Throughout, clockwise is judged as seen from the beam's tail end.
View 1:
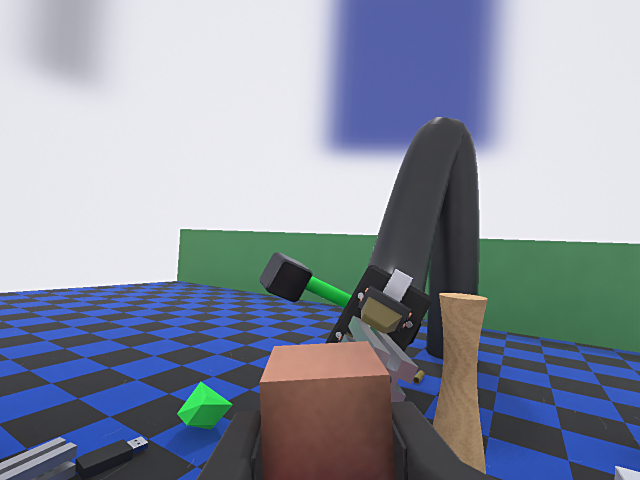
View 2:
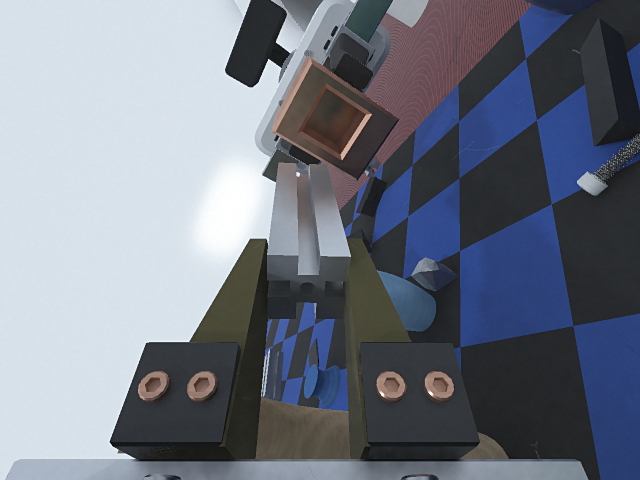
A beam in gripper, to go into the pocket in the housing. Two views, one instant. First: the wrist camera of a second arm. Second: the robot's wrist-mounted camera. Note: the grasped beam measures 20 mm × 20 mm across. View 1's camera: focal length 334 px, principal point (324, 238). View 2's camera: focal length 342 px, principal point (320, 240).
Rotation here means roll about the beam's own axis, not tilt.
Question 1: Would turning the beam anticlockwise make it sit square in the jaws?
yes
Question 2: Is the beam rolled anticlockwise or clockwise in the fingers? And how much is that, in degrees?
4 deg clockwise
